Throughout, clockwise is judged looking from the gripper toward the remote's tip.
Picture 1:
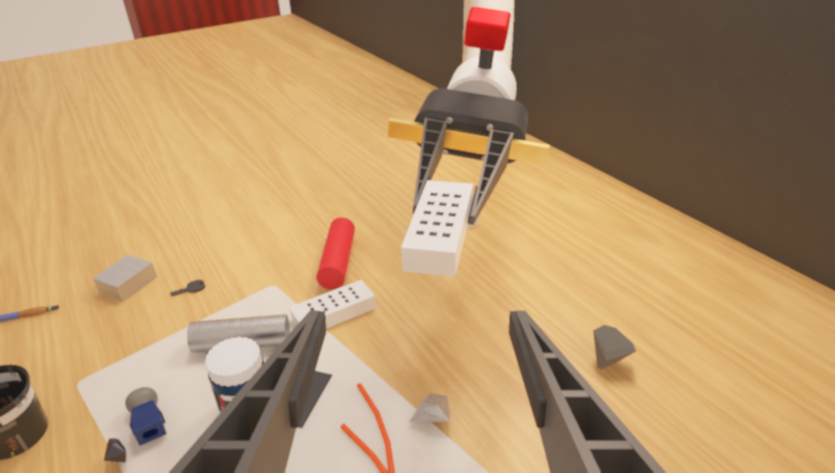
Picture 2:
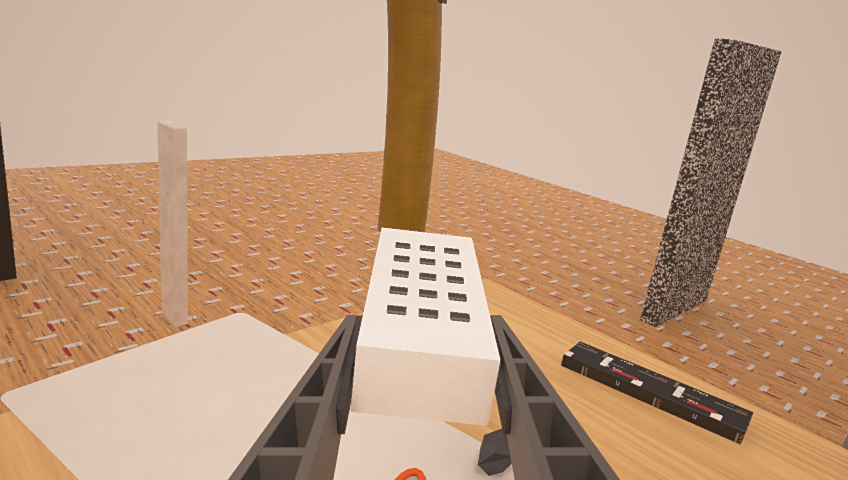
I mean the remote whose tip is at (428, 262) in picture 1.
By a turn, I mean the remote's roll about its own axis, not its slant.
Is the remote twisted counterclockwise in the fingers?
No

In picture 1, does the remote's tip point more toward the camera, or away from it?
Toward
